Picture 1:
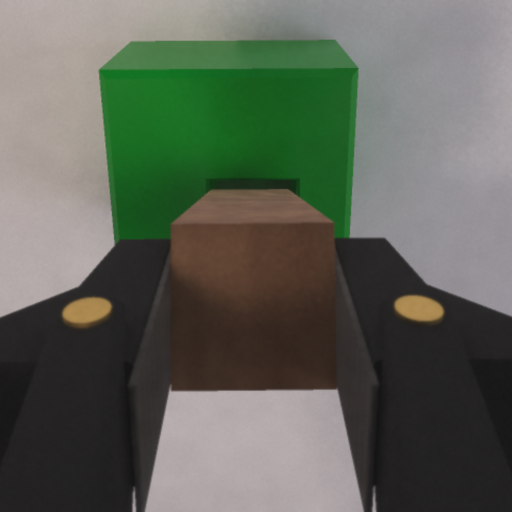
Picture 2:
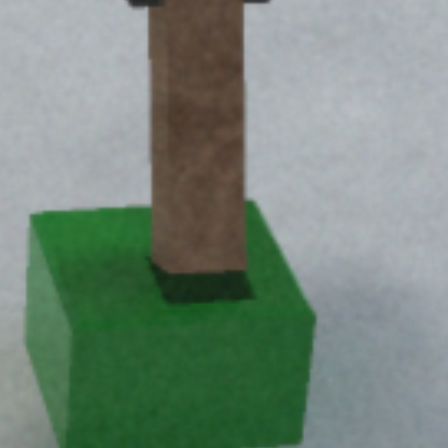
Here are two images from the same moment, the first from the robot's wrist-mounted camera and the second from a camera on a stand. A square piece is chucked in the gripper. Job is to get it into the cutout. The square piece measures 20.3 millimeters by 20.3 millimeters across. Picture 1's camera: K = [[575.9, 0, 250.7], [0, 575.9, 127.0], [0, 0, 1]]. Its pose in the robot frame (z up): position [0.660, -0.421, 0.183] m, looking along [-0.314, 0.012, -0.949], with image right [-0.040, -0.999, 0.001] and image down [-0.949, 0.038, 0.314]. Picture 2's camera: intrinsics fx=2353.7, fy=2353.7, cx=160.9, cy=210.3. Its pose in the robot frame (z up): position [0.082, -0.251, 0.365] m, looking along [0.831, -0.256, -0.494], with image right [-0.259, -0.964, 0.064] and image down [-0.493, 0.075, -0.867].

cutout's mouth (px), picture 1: [253, 220]
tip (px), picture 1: [249, 228]
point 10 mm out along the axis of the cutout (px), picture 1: [253, 239]
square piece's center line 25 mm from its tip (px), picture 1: [250, 242]
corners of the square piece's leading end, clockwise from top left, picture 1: [211, 189], [288, 189], [289, 267], [211, 267]
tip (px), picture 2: [198, 265]
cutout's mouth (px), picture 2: [200, 277]
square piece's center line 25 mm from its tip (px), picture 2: [197, 171]
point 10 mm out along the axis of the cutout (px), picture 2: [203, 245]
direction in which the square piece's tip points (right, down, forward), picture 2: [0.01, 0.99, 0.15]
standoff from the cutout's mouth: 4.0 mm
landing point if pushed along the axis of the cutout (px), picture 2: [197, 278]
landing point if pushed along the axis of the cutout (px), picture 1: [249, 221]

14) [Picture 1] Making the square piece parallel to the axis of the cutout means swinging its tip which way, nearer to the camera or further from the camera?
nearer

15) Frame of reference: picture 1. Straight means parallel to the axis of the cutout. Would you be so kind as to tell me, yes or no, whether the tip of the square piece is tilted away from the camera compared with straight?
Yes

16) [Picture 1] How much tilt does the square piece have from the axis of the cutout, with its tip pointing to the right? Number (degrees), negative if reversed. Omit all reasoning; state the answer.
-0.4
